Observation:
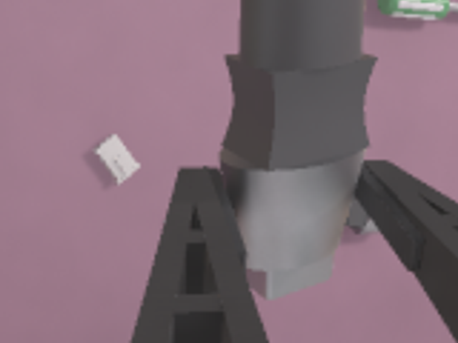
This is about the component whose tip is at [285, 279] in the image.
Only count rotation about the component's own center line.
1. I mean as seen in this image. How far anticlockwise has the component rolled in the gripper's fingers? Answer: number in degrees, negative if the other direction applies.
25
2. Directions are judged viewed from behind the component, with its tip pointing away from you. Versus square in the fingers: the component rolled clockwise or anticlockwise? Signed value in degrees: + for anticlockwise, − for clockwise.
25
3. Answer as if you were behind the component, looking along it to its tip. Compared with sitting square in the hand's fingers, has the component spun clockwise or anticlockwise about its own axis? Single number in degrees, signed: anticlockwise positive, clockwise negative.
25
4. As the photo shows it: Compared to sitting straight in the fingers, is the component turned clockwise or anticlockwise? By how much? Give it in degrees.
anticlockwise, 25°
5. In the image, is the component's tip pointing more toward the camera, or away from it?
away
